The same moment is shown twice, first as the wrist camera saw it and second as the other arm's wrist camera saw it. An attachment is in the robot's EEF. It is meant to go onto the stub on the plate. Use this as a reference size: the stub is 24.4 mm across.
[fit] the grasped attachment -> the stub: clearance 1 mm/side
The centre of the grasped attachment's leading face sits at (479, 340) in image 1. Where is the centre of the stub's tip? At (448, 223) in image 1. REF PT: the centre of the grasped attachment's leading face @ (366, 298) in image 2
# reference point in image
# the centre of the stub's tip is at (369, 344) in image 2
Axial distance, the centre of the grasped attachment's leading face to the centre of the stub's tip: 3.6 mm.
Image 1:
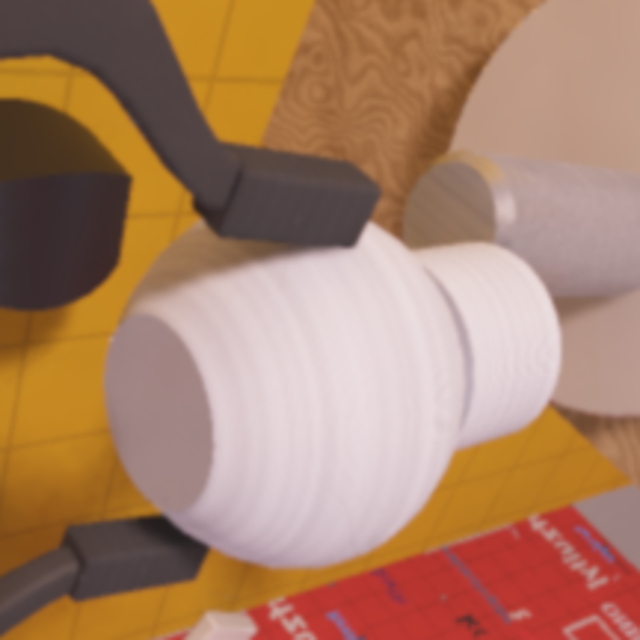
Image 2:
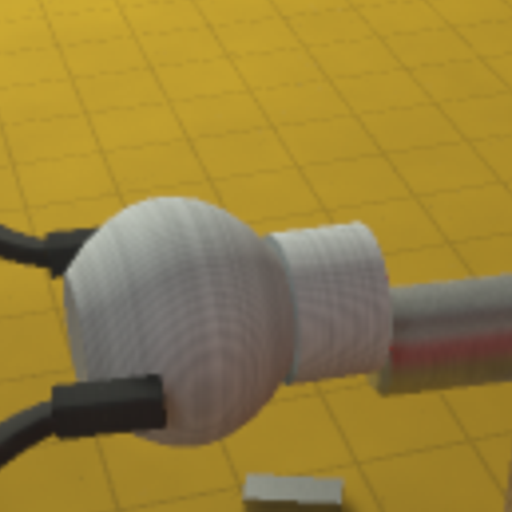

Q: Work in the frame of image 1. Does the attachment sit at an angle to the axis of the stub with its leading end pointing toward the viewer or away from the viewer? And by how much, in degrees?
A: Toward, 1°
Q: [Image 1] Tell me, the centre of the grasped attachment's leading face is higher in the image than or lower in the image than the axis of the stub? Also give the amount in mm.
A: Lower, 18.9 mm
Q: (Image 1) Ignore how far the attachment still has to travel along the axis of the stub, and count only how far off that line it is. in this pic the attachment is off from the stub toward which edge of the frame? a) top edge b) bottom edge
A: b
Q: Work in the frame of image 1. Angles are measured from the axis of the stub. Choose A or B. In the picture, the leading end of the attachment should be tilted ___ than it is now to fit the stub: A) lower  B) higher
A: A
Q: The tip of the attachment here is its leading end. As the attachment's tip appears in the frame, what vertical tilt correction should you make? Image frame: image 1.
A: Tip tilted down
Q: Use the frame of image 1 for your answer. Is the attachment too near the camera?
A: Yes
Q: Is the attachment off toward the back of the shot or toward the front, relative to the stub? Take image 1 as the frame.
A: Toward the front
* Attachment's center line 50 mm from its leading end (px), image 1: (228, 397)
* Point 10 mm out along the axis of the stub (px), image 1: (407, 221)
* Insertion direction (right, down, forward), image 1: [0.77, -0.08, 0.64]
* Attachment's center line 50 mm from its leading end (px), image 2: (131, 330)
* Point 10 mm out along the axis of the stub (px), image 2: (325, 349)
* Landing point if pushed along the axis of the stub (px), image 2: (383, 296)
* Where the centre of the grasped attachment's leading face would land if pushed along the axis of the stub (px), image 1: (494, 339)
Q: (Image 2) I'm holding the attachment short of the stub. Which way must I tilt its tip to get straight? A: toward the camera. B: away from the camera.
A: A
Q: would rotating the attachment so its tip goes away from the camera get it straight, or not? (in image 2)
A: no
